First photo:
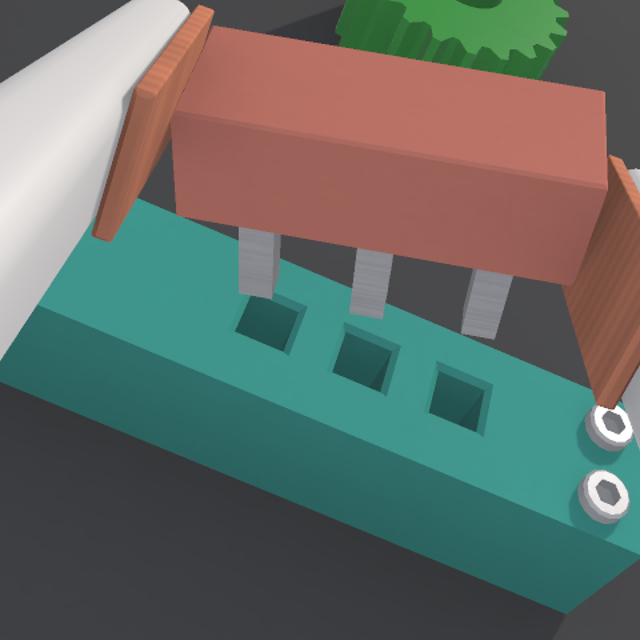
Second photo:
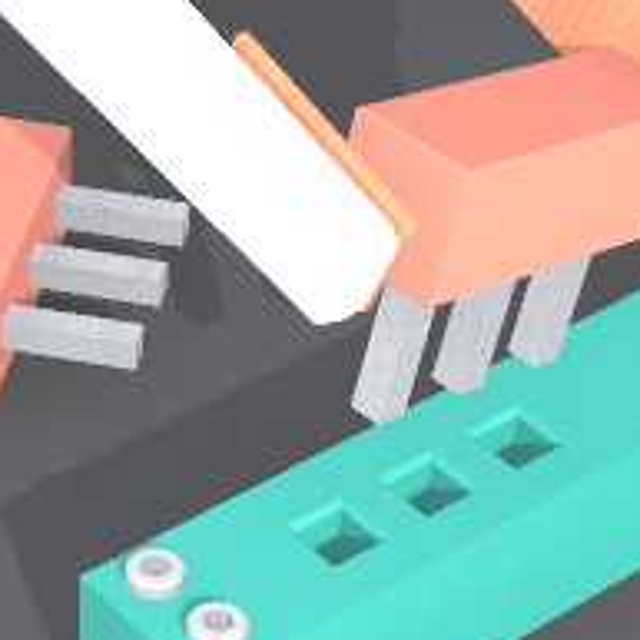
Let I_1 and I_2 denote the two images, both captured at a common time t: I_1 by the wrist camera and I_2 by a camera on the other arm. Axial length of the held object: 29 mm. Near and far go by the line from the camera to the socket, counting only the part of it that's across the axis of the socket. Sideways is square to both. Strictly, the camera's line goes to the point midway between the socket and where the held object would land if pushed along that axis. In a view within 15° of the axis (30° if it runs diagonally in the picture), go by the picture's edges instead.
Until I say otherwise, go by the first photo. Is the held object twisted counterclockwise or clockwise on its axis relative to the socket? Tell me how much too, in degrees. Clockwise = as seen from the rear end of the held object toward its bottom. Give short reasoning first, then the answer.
Across its bottom, its midline runs from (242, 280) to (495, 326)
Matched to the socket, that would run from (246, 271) to (494, 335)
So it's rolled about 5° counterclockwise
So: Counterclockwise, 5°
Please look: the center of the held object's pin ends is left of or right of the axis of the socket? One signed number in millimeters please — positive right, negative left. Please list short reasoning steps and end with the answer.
Bottom at (368, 303), socket at (364, 358)
Gap along the axis ≈ 10.7 mm
Pushed straight in, it lands at (339, 354)
Its miss has a component of 23.5 px left
Scale that way ≈ 8.7 px/mm
Offset = 23.5 / 8.7 = 2.7 mm
So: -2.7
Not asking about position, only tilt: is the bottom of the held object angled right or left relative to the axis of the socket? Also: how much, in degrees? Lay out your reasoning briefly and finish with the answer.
Bottom at (368, 303)
20 mm back along its center line: (387, 170)
If it were straight, that would be at (434, 184)
The difference has a component of 48.0 px left
At about 10.67 px/mm, that's 48.0 / 10.67 = 4.5 mm
Its rear end leans asin(4.5 / 20) = 13° that way, so its bottom points right
So: Right, 13°
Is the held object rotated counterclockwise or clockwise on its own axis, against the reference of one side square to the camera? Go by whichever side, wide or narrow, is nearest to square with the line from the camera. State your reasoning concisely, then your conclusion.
Across its bottom, its midline runs from (242, 280) to (495, 326)
Square to the camera, that would run from (241, 284) to (495, 321)
So it's rolled about 2° clockwise
So: Clockwise
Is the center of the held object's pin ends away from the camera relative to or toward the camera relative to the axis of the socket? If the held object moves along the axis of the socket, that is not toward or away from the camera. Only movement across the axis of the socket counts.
Toward
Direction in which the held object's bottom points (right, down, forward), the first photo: [-0.09, 0.72, 0.68]
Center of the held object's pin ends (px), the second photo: (457, 381)
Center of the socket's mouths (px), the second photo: (429, 483)
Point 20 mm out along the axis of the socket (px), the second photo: (451, 318)
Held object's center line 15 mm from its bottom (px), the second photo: (500, 241)
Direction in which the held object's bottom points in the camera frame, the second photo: [-0.20, 0.75, 0.63]
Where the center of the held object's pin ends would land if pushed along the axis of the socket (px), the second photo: (445, 467)
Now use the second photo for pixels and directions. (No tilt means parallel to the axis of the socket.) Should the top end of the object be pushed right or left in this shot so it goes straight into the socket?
Left.
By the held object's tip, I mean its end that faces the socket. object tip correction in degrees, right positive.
9
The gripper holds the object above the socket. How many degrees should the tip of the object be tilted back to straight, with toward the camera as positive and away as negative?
-10°
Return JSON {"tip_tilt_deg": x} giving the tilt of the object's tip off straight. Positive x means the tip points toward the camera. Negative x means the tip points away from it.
{"tip_tilt_deg": 10}
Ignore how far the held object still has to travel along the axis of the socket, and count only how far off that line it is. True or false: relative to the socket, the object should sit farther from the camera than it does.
False
